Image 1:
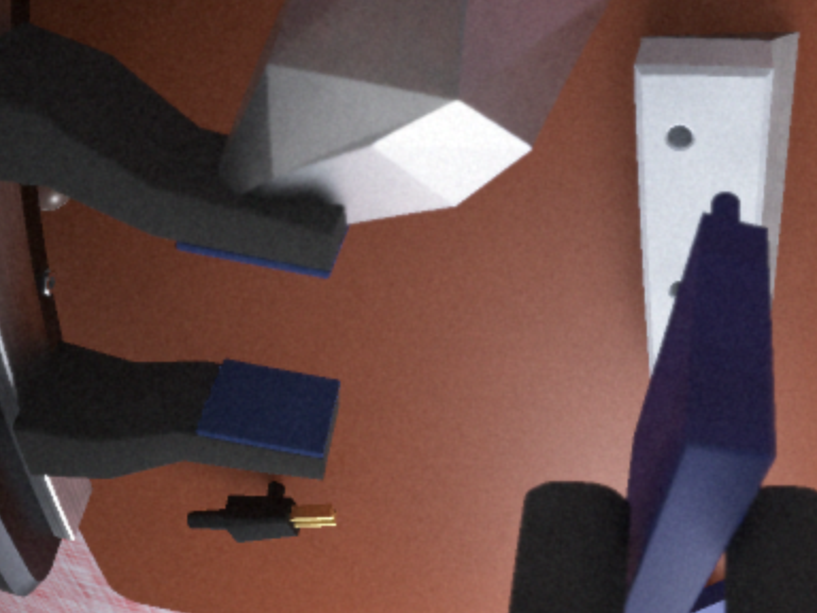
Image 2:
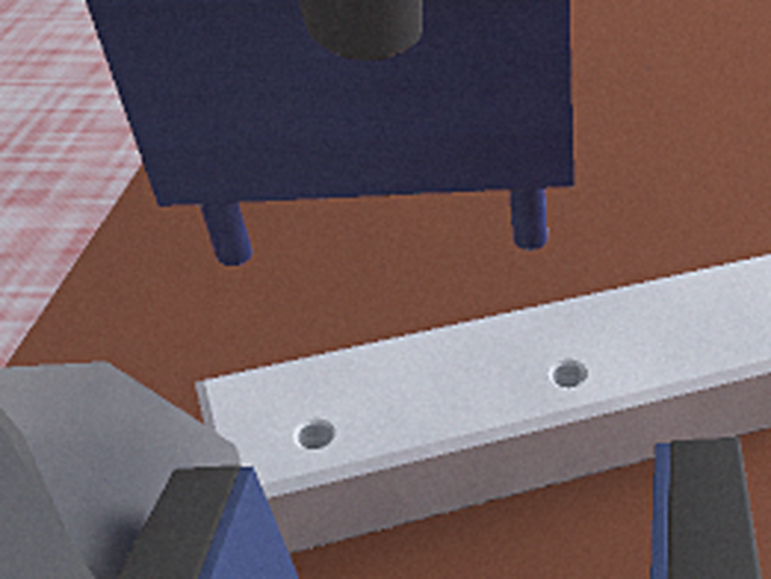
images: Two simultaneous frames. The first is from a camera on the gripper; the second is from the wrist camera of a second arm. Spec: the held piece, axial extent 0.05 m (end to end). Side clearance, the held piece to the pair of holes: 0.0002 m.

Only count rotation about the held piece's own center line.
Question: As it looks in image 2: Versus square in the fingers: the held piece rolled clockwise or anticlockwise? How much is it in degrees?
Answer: Clockwise, 14°
